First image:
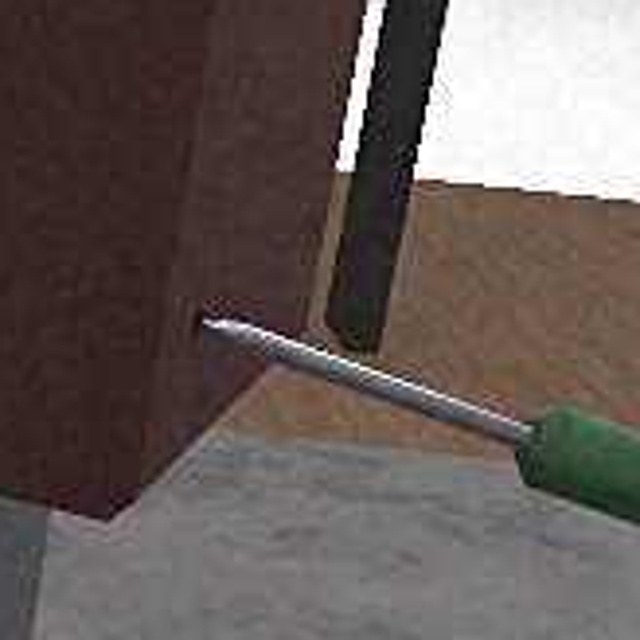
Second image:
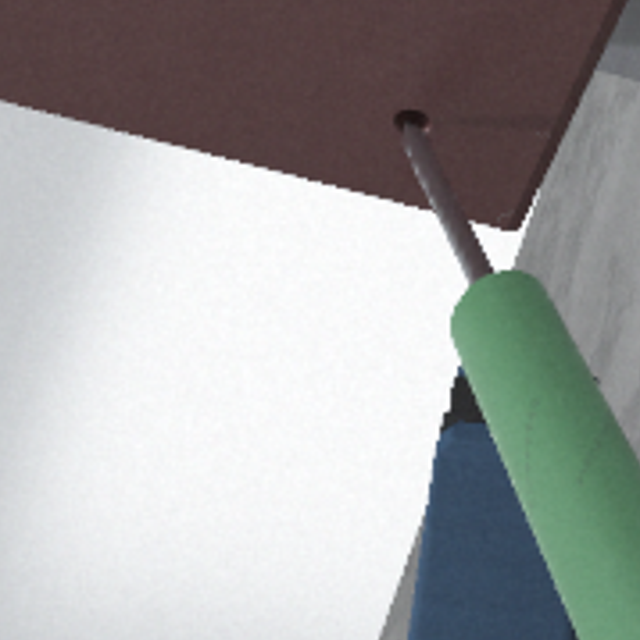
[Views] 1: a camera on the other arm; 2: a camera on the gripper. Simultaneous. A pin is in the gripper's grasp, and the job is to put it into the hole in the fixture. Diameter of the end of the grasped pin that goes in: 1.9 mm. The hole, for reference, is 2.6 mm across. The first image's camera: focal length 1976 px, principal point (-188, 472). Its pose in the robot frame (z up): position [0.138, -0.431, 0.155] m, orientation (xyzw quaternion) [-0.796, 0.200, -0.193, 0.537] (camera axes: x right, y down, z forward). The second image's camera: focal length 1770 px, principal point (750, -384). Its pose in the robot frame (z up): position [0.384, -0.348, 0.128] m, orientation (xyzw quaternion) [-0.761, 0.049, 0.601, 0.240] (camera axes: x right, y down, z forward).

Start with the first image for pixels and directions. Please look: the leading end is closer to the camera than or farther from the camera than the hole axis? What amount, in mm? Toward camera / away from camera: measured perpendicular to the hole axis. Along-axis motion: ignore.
0.1 mm closer

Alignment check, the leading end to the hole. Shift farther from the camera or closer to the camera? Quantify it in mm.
0.1 mm farther

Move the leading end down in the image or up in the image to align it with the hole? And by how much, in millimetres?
0.4 mm down

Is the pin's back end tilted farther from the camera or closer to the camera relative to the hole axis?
Farther

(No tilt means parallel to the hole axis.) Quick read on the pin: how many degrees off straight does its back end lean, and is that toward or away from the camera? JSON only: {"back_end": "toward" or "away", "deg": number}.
{"back_end": "away", "deg": 32}
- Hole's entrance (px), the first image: (197, 327)
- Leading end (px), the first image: (201, 322)
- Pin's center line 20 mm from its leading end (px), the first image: (442, 409)
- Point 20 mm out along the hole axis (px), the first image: (479, 386)
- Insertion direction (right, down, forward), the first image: [-0.90, -0.23, 0.37]
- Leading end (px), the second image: (406, 123)
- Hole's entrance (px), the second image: (412, 122)
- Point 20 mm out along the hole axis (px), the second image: (356, 347)
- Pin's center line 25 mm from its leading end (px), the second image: (485, 286)
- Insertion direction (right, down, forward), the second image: [0.03, -0.55, 0.84]
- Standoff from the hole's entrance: 0.2 mm
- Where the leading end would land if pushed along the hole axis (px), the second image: (407, 120)
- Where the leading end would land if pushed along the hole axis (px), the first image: (198, 321)

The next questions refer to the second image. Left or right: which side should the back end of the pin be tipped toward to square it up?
Left

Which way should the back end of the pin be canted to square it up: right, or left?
It should be canted left.
